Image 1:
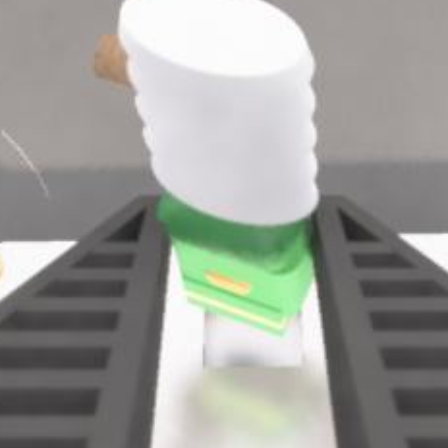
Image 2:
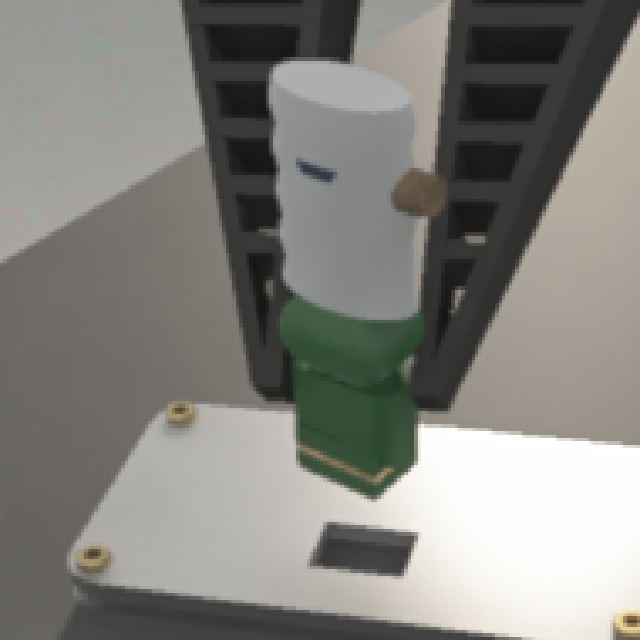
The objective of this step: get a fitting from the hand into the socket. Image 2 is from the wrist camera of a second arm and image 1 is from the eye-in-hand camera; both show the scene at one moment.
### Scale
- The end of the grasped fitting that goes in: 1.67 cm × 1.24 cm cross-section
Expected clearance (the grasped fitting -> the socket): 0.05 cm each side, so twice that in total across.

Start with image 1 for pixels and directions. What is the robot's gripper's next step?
Swing the fitting's tail end 3° toward the camera, pivoting on its tip. Roll it 23° counterclockwise, as seen from its tail end. Then push it straight in.

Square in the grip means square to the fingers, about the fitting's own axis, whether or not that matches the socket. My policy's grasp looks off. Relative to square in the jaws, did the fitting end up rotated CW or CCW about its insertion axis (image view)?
CW
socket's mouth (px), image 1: (253, 330)
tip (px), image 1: (249, 289)
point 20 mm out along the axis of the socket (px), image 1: (249, 284)
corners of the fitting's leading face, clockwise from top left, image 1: (219, 244), (307, 275), (281, 337), (191, 304)
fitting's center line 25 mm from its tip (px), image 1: (238, 213)
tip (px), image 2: (358, 467)
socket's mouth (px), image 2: (364, 549)
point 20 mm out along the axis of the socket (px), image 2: (357, 456)
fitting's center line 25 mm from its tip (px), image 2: (352, 343)
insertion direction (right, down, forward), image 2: [0.04, 0.74, 0.68]
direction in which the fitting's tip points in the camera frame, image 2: [0.02, 0.70, 0.71]
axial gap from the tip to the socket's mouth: 17.9 mm
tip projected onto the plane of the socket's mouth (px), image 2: (364, 549)
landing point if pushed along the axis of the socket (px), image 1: (253, 330)
